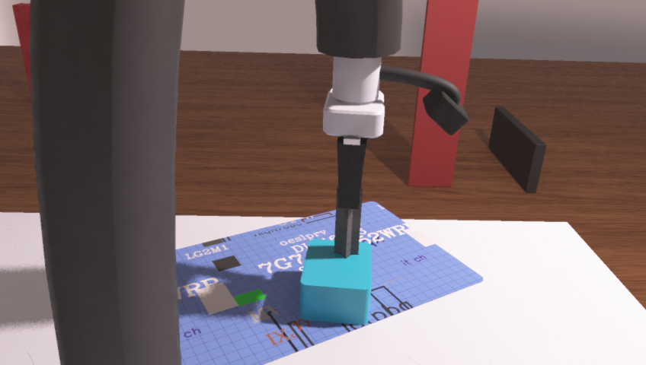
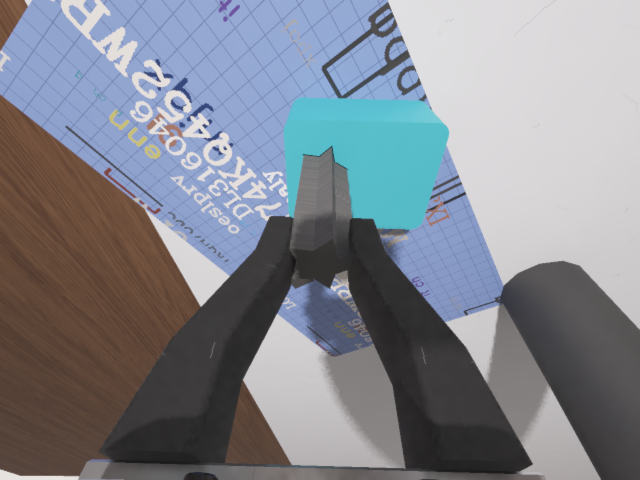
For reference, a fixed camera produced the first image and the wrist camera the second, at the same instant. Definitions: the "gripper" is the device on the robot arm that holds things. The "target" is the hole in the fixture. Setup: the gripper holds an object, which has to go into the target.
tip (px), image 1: (346, 251)
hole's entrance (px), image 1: (346, 251)
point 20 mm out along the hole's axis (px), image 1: (347, 235)
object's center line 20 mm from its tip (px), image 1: (347, 235)
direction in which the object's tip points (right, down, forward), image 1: [-0.03, 0.91, 0.42]
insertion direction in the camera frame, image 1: [-0.03, 0.91, 0.42]
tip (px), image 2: (323, 169)
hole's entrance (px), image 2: (323, 168)
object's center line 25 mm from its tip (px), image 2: (322, 190)
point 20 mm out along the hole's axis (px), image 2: (322, 185)
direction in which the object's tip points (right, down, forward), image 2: [0.02, -0.64, 0.77]
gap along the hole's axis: 0 mm
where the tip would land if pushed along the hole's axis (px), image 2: (323, 168)
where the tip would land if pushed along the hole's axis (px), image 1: (346, 251)
